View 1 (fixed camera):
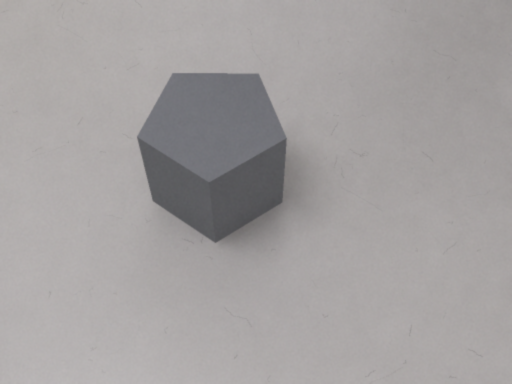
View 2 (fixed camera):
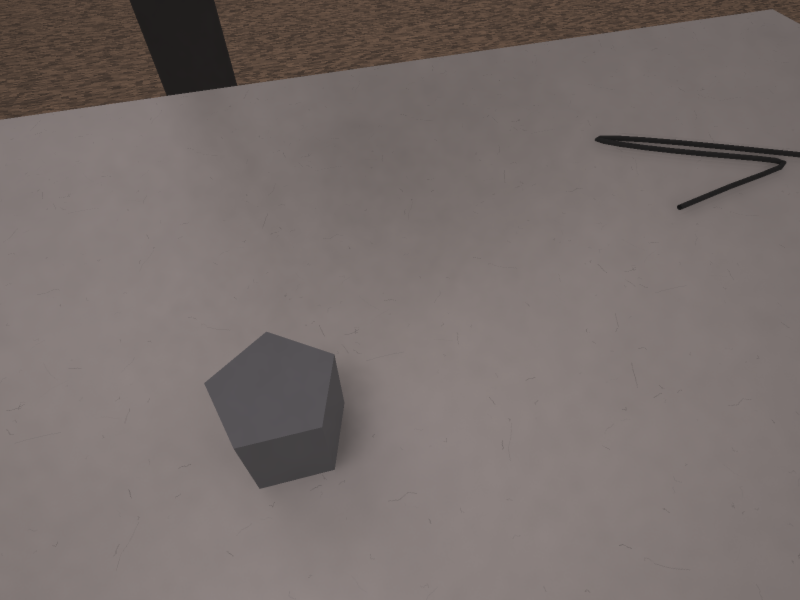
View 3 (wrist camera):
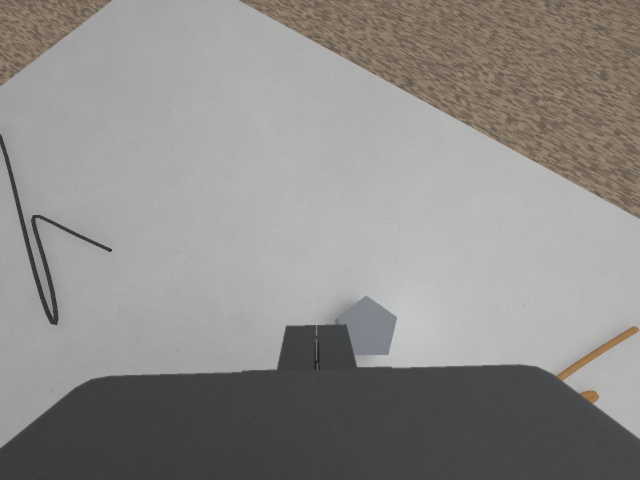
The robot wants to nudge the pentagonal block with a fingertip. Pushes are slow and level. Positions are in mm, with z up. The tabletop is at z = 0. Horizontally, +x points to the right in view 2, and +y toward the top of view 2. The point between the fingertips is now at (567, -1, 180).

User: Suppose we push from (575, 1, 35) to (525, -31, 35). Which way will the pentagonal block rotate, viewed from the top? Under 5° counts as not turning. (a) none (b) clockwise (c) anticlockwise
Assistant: c
